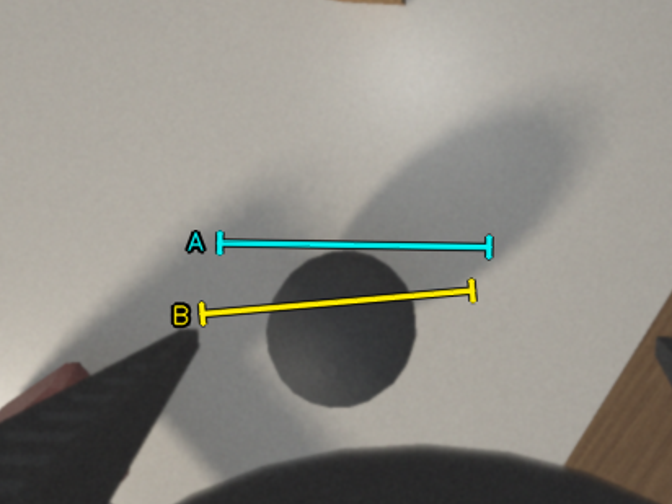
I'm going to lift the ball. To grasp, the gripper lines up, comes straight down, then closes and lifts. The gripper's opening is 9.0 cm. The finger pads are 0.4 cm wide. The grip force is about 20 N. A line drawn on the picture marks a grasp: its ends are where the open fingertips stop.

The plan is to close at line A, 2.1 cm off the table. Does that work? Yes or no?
No
